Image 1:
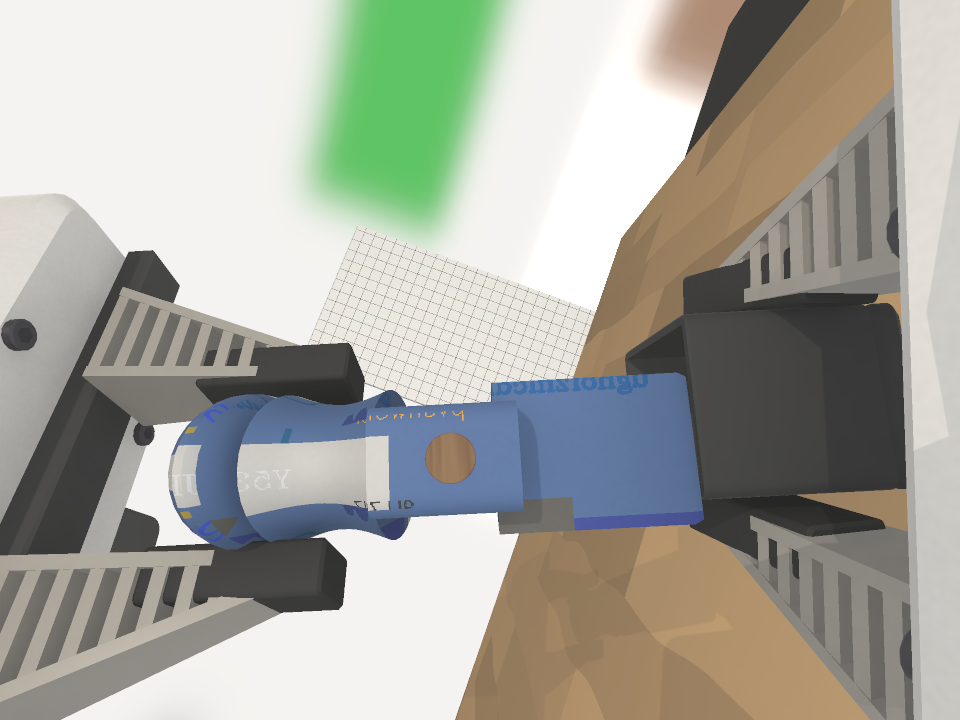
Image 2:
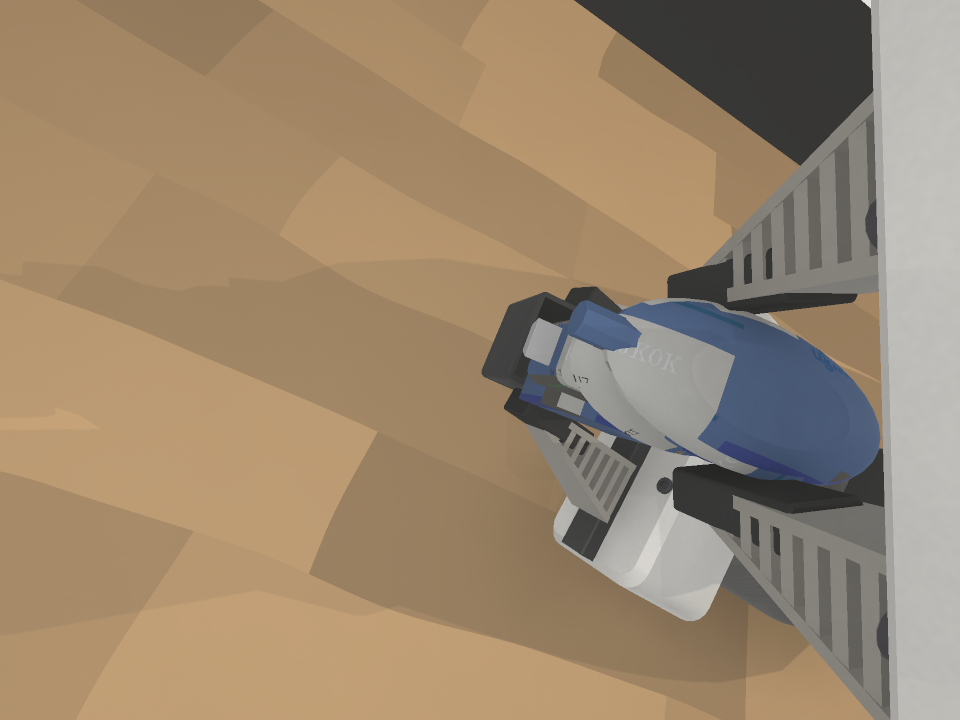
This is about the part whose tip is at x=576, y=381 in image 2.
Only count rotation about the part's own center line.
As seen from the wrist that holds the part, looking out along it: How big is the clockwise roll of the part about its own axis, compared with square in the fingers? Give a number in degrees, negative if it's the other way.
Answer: 23
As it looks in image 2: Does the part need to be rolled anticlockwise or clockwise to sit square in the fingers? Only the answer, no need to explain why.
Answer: anticlockwise
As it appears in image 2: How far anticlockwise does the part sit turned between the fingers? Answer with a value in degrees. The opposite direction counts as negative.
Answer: -23
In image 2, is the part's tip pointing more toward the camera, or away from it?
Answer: away
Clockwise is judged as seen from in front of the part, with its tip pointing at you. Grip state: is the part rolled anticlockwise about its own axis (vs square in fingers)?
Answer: yes
